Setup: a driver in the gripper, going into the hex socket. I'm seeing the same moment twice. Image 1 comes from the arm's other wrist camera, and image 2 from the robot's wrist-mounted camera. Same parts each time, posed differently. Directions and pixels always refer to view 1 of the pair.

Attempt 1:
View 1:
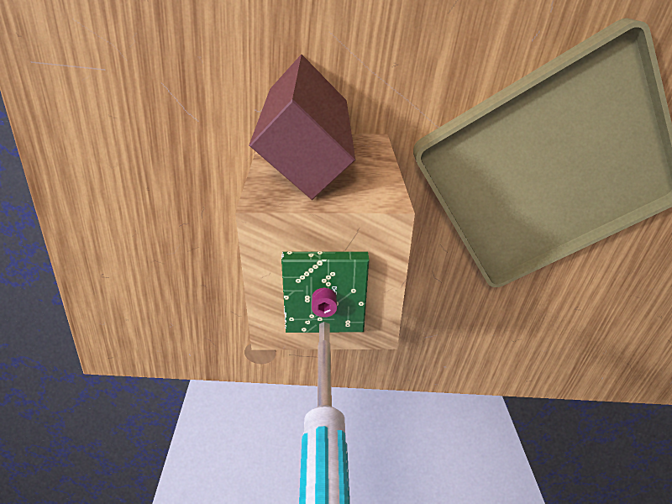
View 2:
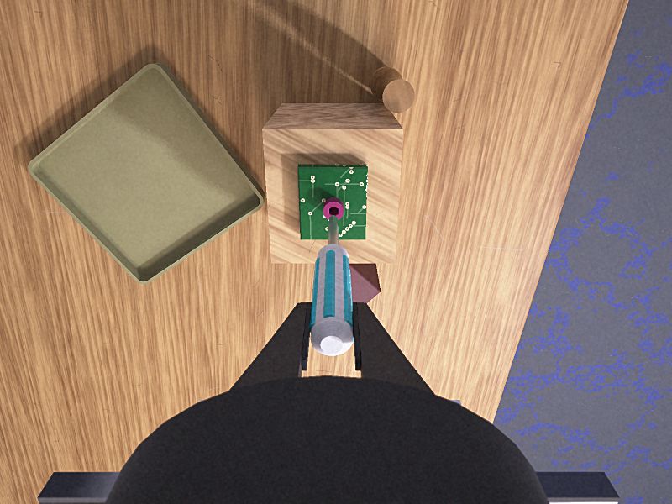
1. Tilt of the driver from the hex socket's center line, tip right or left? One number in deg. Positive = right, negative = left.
0
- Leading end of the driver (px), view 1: [324, 325]

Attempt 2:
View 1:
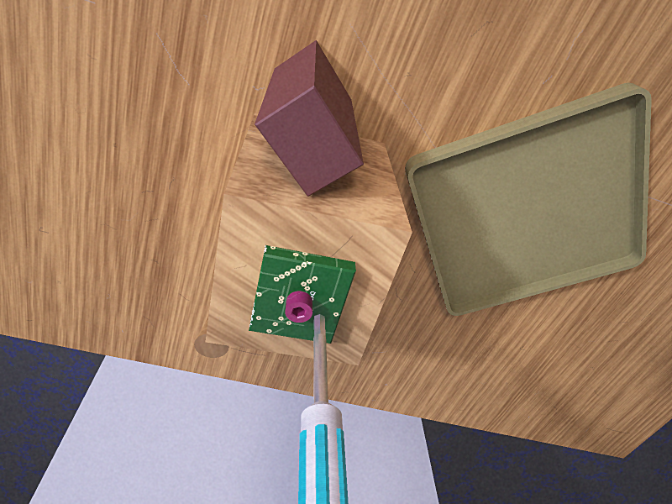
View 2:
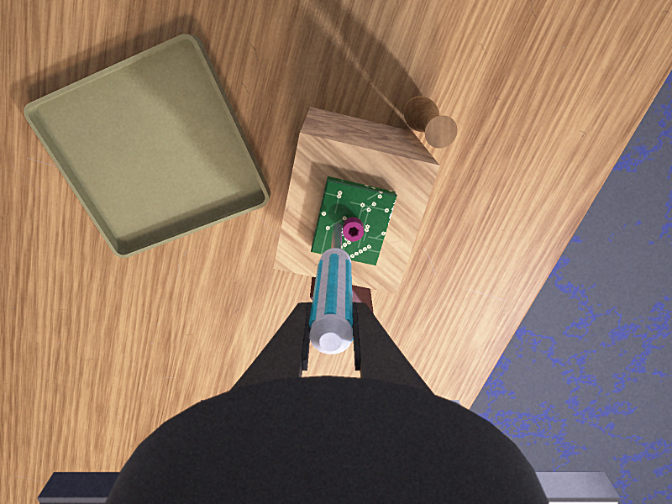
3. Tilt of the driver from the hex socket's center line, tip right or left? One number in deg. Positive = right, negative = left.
-1
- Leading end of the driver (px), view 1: [319, 317]
